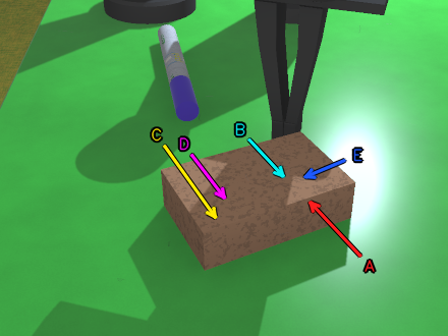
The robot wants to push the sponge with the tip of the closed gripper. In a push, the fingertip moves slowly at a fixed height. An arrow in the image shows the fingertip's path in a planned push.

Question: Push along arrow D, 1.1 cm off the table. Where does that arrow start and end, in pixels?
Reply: From (191, 155) to (224, 197)

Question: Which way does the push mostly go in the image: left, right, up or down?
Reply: down

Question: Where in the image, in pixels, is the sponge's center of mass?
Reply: (257, 194)

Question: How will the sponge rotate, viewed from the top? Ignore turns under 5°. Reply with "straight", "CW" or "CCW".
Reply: CCW
